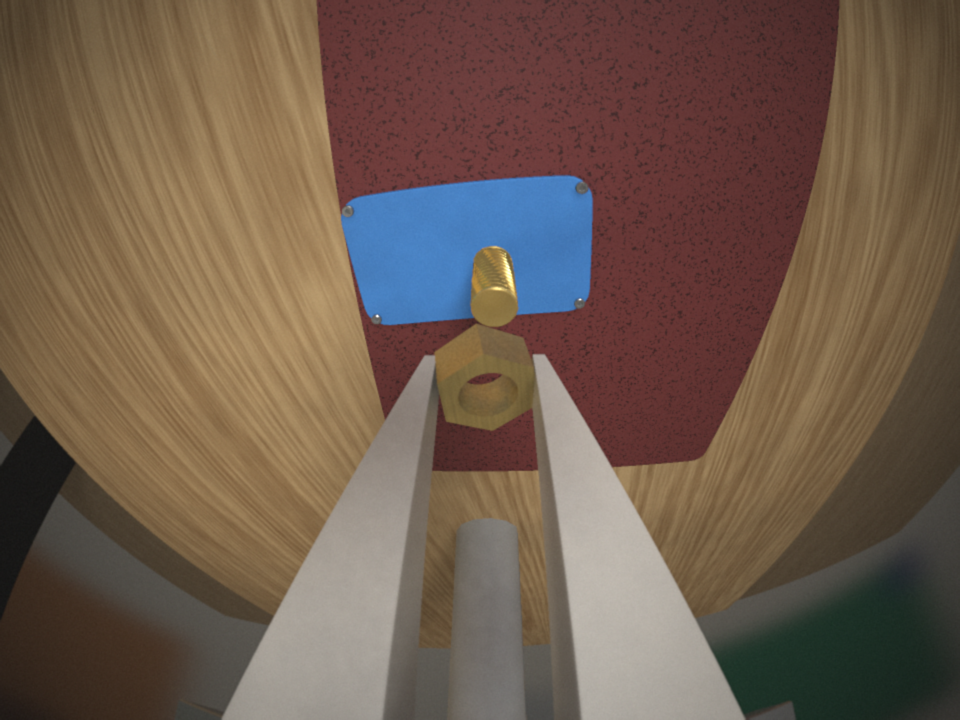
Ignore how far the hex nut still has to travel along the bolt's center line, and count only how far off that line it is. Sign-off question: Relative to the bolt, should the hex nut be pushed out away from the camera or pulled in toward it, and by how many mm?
In toward the camera, 7.9 mm

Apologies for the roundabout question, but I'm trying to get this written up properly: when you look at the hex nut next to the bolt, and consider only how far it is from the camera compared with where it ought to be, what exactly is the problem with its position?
It's too far from the camera

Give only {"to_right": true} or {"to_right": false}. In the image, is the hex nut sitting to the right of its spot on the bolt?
{"to_right": false}

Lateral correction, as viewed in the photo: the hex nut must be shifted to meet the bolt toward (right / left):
Right

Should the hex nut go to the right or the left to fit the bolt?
It should go to the right.

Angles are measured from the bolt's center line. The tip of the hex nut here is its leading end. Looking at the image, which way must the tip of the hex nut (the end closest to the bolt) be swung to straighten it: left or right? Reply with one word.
right
